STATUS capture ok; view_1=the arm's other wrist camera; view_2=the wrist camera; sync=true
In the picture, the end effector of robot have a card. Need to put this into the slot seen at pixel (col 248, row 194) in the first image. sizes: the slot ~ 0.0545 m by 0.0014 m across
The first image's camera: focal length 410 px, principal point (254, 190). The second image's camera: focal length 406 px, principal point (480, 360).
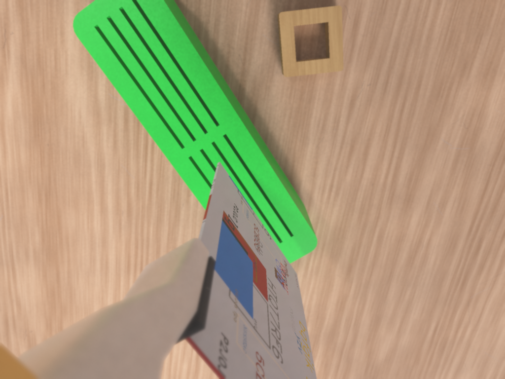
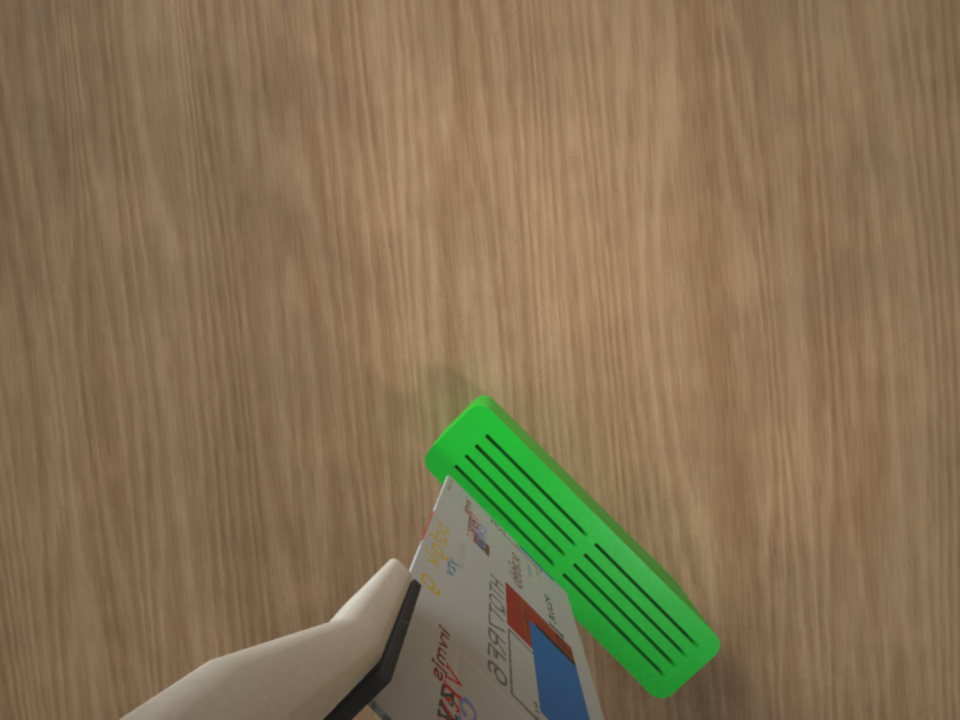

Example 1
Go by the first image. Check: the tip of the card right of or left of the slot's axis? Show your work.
Tip at (259, 221), slot at (248, 194)
Gap along the axis ≈ 24.6 mm
Pushed straight in, it lands at (257, 196)
Its miss has a component of 8.1 px right
Scale that way ≈ 2.35 px/mm
Offset = 8.1 / 2.35 = 3.4 mm
=> right
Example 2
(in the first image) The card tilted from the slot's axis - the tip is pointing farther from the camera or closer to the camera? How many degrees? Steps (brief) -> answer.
Tip at (259, 221)
50 mm back along its center line: (263, 305)
If it were straight, that would be at (267, 304)
The difference has a component of 0.7 px farther from the camera
At about 3.25 px/mm, that's 0.7 / 3.25 = 0.2 mm
Its tail end leans asin(0.2 / 50) = 0° that way
=> 0 degrees
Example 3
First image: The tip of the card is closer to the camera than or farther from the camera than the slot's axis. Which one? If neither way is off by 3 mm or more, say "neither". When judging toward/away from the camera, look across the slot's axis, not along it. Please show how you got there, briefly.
The first image: tip at (259, 221), slot at (248, 194)
The second image: tip at (506, 534), slot at (515, 505)
Let g be the gap along the axis, d the offset away from the first image's camera, and s the offset to the right in the first image
s ≈ 3.5 mm
In the first image it looks 9.9 mm out along the axis: 0.37 g + 0.93 d - 0.03 s = 9.9
In the second image it looks 8.6 mm out along the axis: 0.36 g - 0.91 d + 0.21 s = 8.6
Solving: g = 24.5 mm, d = 1.0 mm
=> neither
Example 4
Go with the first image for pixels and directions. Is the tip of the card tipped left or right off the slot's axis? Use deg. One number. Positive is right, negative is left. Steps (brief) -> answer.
Tip at (259, 221)
50 mm back along its center line: (263, 305)
If it were straight, that would be at (267, 304)
The difference has a component of 4.8 px left
At about 3.89 px/mm, that's 4.8 / 3.89 = 1.2 mm
Its tail end leans asin(1.2 / 50) = 1° that way, so its tip points right
=> +1
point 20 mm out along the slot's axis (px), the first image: (249, 214)
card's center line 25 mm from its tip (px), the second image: (508, 575)
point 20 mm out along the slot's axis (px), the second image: (517, 528)
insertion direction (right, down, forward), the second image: [0.06, -0.02, 1.00]
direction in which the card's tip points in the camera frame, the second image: [0.04, -0.01, 1.00]
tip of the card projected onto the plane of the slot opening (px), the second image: (506, 505)
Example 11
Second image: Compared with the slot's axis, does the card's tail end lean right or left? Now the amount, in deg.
1 degree right
